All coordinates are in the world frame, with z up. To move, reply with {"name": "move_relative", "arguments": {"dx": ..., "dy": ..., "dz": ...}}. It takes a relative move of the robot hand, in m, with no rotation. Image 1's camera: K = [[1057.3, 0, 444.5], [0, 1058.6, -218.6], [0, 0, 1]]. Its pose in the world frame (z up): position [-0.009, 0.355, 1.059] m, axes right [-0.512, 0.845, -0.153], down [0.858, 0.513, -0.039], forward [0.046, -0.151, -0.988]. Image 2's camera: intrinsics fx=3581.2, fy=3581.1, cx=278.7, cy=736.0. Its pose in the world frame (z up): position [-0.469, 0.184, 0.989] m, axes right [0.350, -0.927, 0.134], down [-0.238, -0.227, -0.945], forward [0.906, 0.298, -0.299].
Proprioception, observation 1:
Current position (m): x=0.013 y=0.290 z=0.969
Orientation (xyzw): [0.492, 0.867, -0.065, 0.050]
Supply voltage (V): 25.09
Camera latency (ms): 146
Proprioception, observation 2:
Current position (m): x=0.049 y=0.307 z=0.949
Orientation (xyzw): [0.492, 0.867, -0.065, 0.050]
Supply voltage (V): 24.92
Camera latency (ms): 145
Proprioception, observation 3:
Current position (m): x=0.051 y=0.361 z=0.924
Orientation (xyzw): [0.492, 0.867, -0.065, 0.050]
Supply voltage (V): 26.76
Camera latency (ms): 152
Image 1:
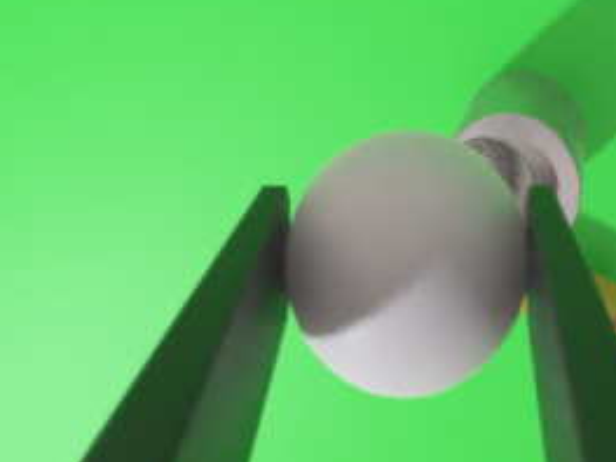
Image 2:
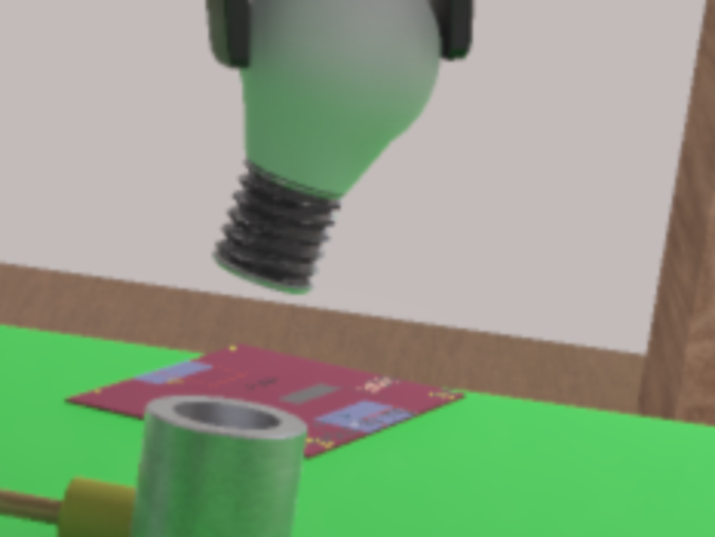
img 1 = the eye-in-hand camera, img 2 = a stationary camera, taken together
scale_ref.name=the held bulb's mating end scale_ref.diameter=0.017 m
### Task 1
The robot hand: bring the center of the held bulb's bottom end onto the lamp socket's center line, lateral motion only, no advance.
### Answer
{"name": "move_relative", "arguments": {"dx": 0.006, "dy": 0.005, "dz": 0.000}}

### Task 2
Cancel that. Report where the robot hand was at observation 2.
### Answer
x=0.049 y=0.307 z=0.949
